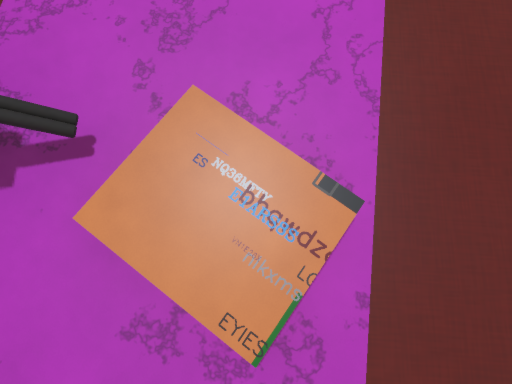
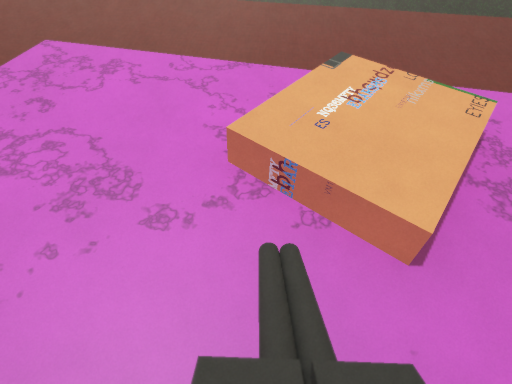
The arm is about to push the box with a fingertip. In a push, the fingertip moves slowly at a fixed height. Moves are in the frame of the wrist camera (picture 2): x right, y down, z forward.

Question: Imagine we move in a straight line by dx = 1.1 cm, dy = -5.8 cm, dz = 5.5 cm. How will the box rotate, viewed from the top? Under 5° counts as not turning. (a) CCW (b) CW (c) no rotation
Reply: b

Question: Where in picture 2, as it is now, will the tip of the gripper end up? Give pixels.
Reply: (291, 131)

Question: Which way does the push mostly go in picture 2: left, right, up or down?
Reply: up

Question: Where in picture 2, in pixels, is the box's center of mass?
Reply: (366, 130)

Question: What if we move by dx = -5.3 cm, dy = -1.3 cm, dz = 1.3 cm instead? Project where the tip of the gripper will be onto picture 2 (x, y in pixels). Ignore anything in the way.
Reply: (150, 217)

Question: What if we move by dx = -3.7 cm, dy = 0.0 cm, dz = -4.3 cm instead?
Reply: (142, 287)

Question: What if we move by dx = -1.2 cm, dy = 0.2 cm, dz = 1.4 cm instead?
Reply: (248, 252)

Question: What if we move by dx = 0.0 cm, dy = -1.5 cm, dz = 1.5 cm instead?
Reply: (276, 212)

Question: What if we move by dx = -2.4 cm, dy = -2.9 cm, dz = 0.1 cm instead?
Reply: (216, 178)

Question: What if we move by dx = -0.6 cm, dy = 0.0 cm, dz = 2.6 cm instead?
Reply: (261, 241)
